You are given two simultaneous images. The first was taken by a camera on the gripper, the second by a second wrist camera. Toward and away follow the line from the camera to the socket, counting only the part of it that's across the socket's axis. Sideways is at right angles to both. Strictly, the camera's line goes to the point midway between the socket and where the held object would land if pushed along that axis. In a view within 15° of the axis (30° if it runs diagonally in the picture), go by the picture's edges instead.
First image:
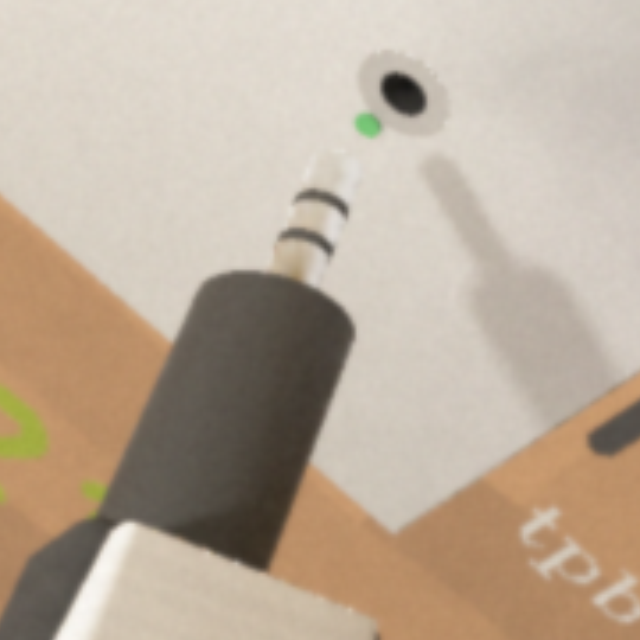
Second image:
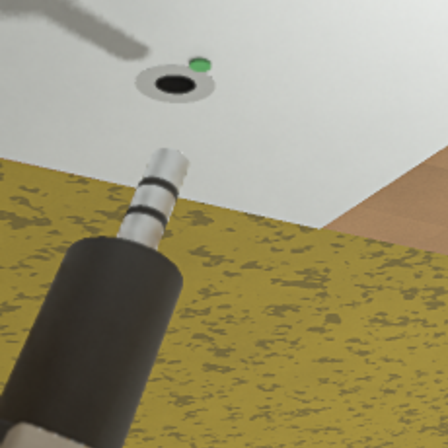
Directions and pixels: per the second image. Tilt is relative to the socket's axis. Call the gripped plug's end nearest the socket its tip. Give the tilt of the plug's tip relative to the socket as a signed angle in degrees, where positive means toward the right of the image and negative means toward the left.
+16°
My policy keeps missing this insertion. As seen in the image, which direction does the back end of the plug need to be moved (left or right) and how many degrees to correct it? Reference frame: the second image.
Right, 16 degrees
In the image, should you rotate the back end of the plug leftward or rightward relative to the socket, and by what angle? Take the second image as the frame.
Rightward, 16°
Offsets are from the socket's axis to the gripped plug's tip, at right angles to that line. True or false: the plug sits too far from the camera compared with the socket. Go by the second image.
False
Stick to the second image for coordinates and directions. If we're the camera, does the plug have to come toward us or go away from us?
away from us
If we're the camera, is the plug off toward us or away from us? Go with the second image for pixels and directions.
toward us
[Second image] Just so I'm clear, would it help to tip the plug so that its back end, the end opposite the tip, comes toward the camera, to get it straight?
No
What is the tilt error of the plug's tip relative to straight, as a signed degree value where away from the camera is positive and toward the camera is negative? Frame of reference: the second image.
+12°
